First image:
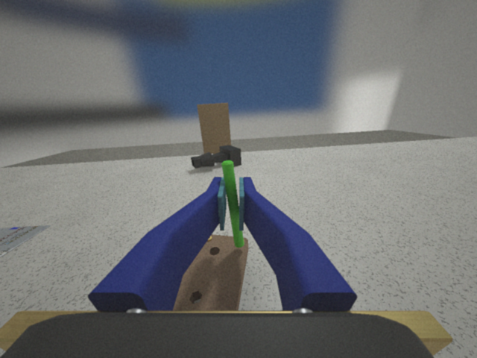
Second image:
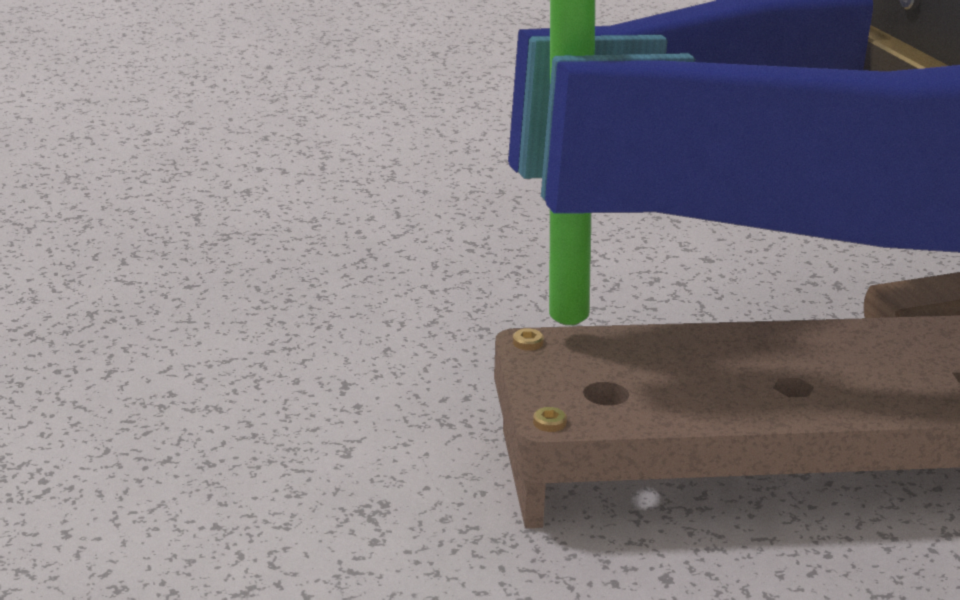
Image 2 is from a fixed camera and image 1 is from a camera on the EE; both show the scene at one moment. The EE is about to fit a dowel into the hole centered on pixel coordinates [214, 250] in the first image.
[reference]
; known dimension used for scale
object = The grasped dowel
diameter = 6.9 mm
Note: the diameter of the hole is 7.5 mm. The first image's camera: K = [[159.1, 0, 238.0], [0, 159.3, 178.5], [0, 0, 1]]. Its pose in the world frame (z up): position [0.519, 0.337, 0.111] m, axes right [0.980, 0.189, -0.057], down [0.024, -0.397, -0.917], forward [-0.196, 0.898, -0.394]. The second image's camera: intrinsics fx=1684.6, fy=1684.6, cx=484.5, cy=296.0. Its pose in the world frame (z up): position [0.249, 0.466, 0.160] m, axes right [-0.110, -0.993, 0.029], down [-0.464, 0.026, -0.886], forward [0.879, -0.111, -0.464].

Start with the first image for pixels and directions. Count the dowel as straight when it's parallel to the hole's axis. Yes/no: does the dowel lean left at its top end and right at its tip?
yes
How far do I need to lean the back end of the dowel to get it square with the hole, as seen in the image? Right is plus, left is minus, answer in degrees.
3°
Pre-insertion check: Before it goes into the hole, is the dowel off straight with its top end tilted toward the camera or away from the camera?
Its top end is tilted 4° away from the camera.
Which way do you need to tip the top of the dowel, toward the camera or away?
toward
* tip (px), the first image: [239, 245]
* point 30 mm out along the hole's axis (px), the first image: [209, 216]
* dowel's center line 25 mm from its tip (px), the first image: [235, 214]
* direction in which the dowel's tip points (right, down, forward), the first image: [0.12, 0.94, 0.33]
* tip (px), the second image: [569, 318]
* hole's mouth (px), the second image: [606, 393]
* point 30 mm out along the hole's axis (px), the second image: [618, 227]
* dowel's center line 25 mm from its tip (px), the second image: [570, 189]
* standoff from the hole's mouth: 4.4 mm
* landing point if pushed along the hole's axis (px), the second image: [568, 340]
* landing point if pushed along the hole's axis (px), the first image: [239, 249]
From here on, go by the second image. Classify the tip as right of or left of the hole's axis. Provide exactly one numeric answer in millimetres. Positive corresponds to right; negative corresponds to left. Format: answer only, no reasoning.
-6.9
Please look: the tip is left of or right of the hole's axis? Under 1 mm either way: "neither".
left
